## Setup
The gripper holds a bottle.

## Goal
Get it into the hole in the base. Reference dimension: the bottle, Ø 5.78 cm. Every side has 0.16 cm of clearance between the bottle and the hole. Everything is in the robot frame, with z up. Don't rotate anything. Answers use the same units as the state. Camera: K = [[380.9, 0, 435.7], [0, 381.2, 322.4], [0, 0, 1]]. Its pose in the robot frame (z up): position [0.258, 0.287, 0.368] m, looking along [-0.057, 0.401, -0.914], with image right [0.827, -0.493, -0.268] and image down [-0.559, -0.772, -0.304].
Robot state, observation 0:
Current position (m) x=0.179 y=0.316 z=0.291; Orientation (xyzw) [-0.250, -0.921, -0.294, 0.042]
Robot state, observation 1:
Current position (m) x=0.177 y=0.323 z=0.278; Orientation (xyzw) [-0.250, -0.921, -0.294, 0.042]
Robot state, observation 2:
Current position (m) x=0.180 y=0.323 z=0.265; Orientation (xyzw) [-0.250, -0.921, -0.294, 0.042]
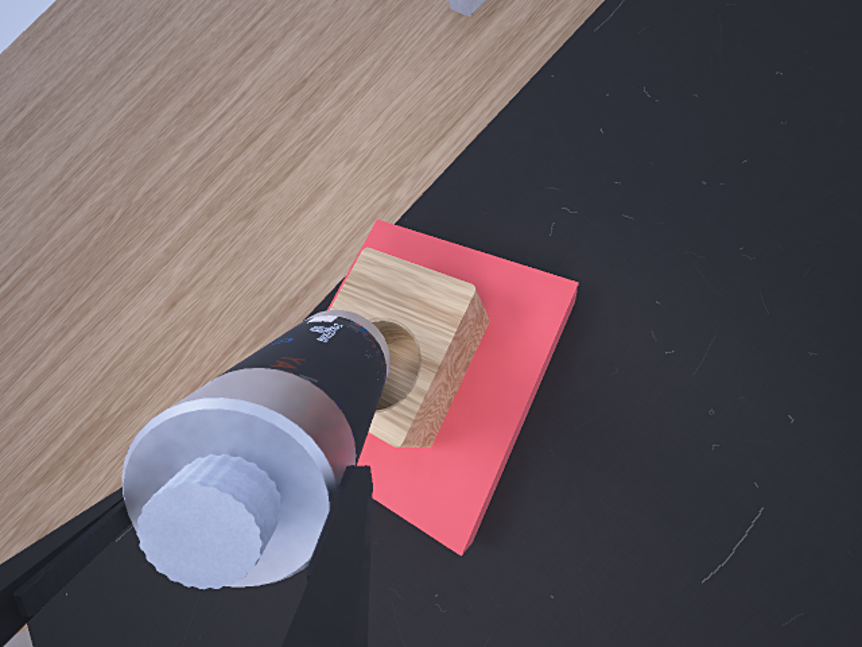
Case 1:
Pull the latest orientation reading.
[-0.250, -0.921, -0.294, 0.042]
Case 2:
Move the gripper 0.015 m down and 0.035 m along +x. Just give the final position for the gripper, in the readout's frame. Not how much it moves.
x=0.215 y=0.323 z=0.250
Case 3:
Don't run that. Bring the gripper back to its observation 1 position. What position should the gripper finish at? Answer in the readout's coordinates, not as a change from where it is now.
x=0.177 y=0.323 z=0.278
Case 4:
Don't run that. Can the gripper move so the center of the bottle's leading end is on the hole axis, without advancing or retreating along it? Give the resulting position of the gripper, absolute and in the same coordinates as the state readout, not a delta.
x=0.186 y=0.325 z=0.265
